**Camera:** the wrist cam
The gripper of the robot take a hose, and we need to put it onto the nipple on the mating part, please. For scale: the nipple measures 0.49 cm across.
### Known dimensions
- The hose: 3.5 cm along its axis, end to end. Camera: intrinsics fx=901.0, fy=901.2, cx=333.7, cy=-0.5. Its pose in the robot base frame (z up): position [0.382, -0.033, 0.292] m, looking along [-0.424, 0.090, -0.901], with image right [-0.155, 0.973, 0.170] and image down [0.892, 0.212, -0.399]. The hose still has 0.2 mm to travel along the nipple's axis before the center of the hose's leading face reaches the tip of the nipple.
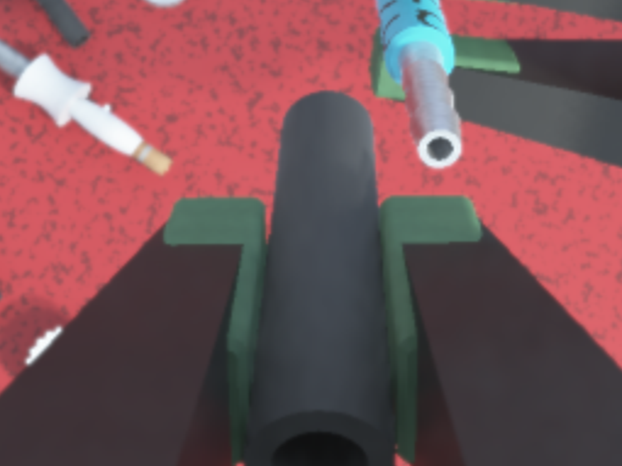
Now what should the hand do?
Shift the hose 10 mm right and 3 mm to the far side. Then slide it straight on.
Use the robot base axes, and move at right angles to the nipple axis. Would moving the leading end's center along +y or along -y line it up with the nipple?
+y
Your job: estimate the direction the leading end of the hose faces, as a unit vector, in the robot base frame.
[-0.73, 0.01, -0.68]
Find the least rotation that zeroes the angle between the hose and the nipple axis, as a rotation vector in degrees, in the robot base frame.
[0, -1, 0]
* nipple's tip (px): [439, 148]
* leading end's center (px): [327, 129]
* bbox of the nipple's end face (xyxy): [418, 130, 460, 167]
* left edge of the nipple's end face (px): [418, 151]
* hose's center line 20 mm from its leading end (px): [323, 278]
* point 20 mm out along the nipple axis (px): [472, 297]
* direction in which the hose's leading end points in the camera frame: [0.00, -0.38, 0.93]
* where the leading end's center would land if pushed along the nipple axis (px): [327, 128]
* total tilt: 1°
